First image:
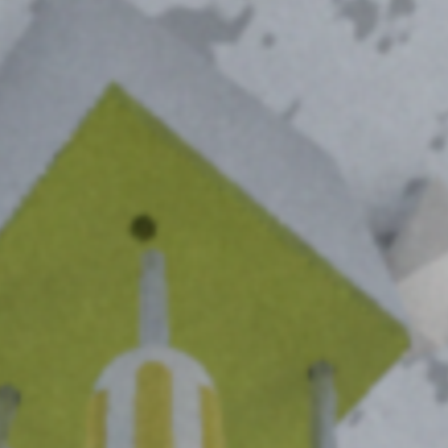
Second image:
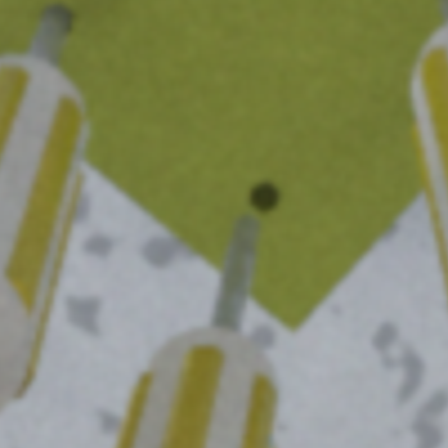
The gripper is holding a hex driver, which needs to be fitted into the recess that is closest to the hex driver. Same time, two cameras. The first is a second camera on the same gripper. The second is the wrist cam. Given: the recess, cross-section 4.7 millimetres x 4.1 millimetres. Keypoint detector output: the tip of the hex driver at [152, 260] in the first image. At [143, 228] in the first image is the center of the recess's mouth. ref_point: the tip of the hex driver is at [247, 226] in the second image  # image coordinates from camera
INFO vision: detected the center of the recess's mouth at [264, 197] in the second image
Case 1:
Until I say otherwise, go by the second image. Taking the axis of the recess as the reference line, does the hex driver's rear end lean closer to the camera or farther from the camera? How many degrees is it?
1° farther
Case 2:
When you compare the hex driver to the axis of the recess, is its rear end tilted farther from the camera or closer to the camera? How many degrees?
1° farther
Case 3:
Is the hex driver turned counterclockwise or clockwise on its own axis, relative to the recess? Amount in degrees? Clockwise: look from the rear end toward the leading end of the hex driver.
Unclear from this view: probably between 2° clockwise and 36° counterclockwise. A closer look or another angle would help.
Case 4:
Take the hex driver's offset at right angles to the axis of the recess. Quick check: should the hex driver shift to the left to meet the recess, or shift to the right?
It should shift to the right.
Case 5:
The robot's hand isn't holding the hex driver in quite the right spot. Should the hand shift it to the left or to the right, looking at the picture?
It should shift it to the right.
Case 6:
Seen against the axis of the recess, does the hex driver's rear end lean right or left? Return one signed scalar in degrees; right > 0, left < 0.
-4
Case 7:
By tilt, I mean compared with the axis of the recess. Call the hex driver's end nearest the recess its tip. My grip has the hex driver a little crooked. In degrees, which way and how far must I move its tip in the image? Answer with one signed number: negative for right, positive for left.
4°
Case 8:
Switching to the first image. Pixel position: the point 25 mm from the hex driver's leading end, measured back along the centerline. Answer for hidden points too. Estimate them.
[153, 320]
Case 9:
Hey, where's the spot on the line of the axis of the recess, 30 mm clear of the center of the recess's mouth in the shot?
[129, 298]
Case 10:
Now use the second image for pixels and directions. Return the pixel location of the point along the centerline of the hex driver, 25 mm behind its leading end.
[232, 294]
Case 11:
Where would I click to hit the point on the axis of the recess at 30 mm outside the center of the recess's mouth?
[264, 270]
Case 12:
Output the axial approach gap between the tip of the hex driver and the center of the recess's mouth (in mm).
13.6
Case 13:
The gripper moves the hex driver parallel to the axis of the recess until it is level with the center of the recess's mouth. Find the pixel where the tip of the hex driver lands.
[248, 195]
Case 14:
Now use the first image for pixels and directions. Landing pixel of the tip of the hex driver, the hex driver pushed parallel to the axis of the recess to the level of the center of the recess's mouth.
[158, 230]
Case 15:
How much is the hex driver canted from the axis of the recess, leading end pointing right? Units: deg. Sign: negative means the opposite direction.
-4
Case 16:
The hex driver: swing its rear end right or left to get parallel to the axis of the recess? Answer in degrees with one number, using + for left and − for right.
4
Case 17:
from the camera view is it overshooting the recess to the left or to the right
to the right
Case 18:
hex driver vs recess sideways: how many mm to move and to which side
2.3 mm, left
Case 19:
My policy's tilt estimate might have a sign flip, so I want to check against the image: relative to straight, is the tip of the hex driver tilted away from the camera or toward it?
The tip is tilted away from the camera.
